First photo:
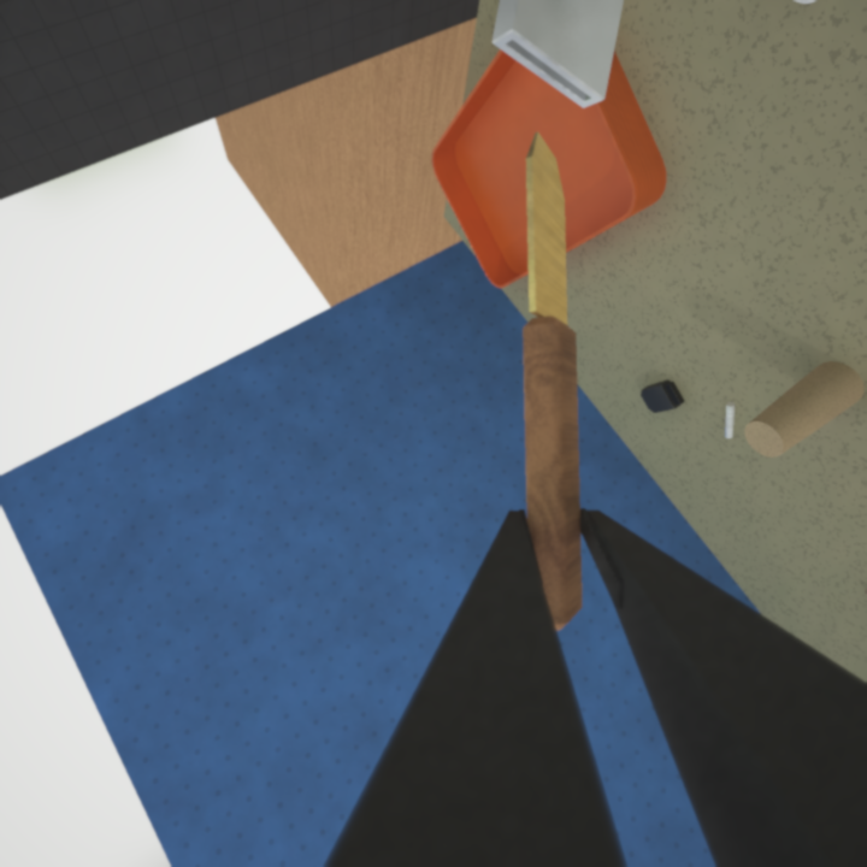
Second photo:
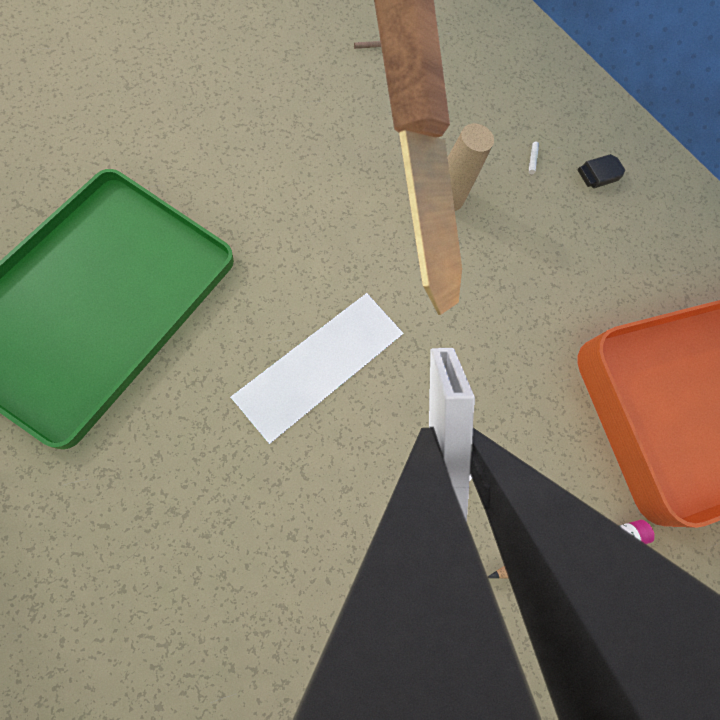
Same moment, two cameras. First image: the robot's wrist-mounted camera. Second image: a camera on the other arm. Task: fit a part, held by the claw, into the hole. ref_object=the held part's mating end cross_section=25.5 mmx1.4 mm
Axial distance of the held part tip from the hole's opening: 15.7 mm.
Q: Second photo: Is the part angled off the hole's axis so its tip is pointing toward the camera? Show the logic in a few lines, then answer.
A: If it were straight, the part would be seen about 73° from end-on
It's seen about 80° from end-on
Its tail end leans 80 - 73 = 7° away from the camera, so its tip points toward the camera
=> Yes
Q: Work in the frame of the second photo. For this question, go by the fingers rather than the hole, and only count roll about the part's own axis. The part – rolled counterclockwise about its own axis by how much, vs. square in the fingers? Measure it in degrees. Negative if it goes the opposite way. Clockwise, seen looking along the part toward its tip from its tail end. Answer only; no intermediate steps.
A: 24
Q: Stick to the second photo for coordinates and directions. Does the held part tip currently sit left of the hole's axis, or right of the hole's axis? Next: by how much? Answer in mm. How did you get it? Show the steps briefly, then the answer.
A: Tip at [448, 308], hole at [450, 369]
Gap along the axis ≈ 15.7 mm
Pushed straight in, it lands at [446, 366]
Its miss has a component of 3.6 px left
Scale that way ≈ 3.92 px/mm
Offset = 3.6 / 3.92 = 0.9 mm
=> 0.9 mm left
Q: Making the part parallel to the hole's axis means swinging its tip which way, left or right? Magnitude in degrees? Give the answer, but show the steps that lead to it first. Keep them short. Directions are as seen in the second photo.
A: Tip at [448, 308]
50 mm back along its center line: [417, 90]
If it were straight, that would be at [457, 78]
The difference has a component of 40.7 px left
At about 4.68 px/mm, that's 40.7 / 4.68 = 8.7 mm
Its tail end leans asin(8.7 / 50) = 10° that way, so its tip points right
=> 10 degrees left
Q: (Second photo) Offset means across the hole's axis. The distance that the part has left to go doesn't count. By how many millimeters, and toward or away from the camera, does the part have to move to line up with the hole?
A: 2.0 mm toward the camera.
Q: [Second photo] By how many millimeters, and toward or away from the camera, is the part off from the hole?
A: 2.0 mm away from the camera.
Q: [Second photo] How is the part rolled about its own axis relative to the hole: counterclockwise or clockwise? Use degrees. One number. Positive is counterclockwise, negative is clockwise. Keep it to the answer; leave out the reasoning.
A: -26
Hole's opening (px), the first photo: [550, 73]
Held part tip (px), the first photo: [546, 146]
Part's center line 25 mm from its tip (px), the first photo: [548, 255]
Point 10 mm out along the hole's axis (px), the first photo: [542, 117]
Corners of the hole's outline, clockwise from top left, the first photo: [505, 44], [512, 40], [591, 99], [584, 102]
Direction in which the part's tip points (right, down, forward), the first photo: [-0.02, -1.00, 0.01]
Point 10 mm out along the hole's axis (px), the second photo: [451, 332]
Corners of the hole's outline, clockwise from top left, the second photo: [439, 350], [447, 350], [463, 392], [454, 392]
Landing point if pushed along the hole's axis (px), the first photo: [559, 77]
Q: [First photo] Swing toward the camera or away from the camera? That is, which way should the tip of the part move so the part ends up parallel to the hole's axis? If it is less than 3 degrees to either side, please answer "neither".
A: neither
